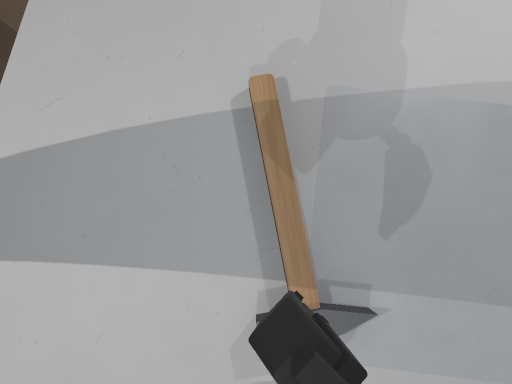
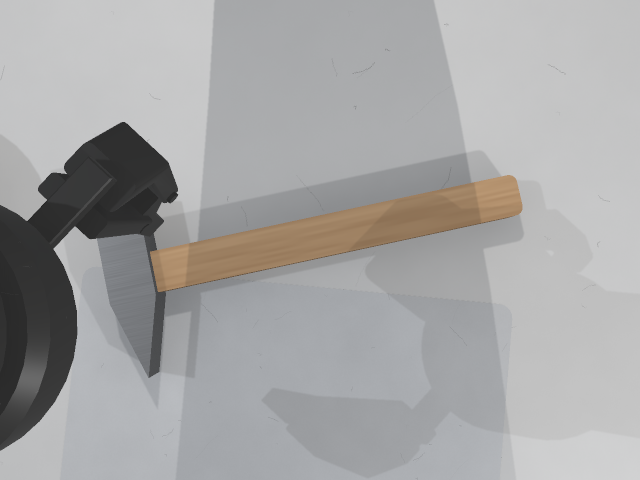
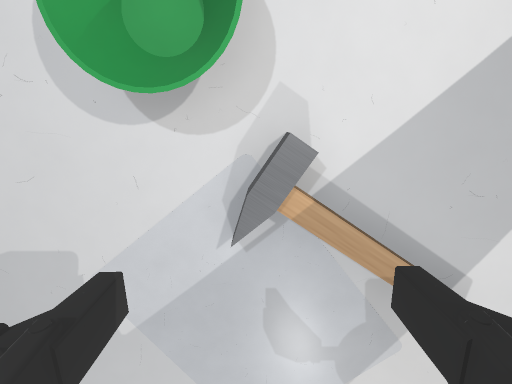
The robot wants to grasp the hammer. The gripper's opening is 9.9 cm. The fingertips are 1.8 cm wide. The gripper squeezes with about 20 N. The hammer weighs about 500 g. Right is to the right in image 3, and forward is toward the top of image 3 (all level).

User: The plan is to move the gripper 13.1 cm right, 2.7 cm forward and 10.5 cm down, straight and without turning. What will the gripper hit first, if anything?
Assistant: Nothing

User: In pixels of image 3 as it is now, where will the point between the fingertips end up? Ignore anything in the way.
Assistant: (436, 170)

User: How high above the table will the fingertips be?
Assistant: 3.7 cm

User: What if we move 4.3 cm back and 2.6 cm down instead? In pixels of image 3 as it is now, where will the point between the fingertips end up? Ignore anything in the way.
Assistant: (258, 334)

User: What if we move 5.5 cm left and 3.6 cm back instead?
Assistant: (123, 370)

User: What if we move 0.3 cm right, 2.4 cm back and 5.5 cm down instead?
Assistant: (262, 270)

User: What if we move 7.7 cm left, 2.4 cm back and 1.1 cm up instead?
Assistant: (41, 367)

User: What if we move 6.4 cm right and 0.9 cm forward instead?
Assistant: (435, 267)

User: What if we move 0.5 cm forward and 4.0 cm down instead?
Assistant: (258, 234)
